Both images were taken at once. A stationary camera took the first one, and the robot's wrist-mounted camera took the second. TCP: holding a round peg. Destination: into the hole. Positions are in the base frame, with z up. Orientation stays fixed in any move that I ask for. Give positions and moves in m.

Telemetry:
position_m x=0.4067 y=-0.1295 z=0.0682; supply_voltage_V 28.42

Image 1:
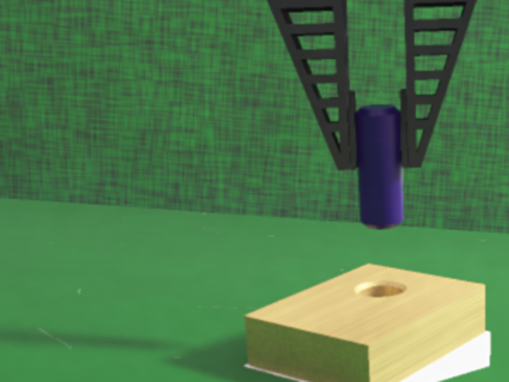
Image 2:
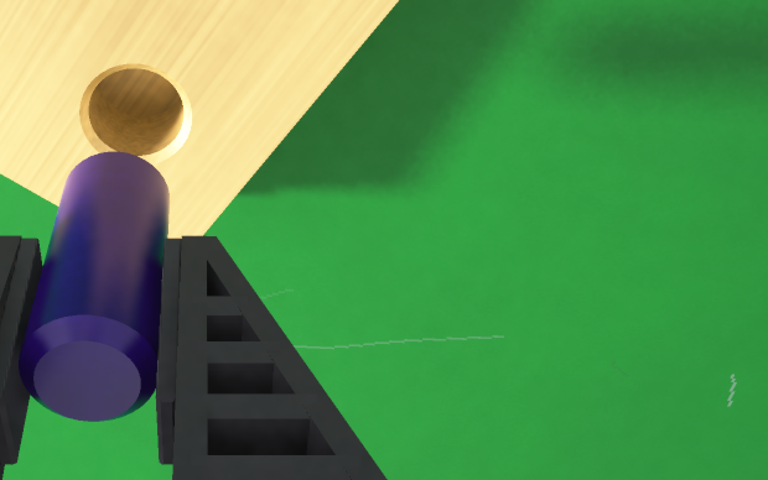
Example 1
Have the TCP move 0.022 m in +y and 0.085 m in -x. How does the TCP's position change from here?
x=-0.0850 y=0.0220 z=0.0000
